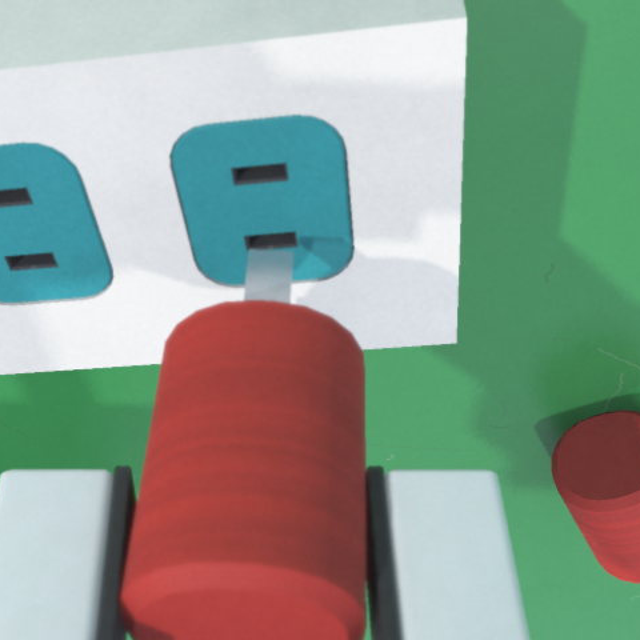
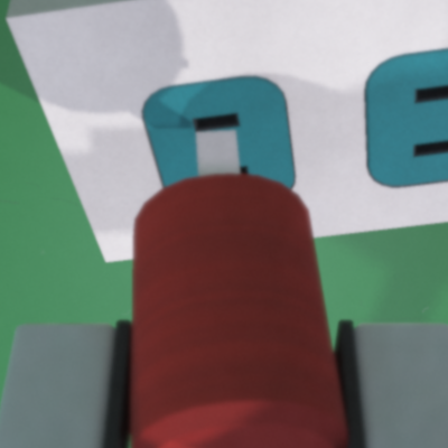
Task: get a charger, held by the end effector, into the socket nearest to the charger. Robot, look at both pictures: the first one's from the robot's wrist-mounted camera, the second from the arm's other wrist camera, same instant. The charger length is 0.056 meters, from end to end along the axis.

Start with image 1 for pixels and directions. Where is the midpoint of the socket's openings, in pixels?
(265, 209)

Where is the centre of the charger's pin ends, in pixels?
(270, 285)

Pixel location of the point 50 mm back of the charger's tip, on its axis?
(245, 592)

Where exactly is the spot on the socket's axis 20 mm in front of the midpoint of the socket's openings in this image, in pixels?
(262, 305)

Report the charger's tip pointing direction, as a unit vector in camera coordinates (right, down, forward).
[0.07, -0.77, 0.63]

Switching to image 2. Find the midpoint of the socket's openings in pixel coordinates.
(222, 149)

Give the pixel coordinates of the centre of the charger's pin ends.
(216, 162)

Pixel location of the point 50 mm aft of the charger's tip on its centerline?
(237, 429)

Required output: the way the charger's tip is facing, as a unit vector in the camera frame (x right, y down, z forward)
[-0.07, -0.76, 0.64]

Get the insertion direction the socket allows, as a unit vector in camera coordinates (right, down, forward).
[-0.03, -0.77, 0.64]

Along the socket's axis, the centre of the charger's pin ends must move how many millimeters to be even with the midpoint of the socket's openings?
10 mm

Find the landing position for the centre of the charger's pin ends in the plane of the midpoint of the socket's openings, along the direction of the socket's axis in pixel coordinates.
(215, 123)

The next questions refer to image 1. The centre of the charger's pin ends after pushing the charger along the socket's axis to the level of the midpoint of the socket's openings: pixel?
(272, 240)

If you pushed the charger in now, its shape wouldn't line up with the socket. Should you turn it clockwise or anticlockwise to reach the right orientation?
Turn it anticlockwise.

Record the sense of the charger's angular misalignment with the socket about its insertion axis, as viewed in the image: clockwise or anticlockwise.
clockwise

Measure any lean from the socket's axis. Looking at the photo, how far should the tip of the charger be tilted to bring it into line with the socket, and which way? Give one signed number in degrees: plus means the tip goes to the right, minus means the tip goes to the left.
-2.1°

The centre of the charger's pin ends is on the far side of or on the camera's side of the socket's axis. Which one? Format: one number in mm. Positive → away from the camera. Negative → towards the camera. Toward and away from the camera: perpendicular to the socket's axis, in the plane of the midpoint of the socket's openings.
+6

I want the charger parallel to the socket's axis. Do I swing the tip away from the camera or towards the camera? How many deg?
away, 0.2 degrees
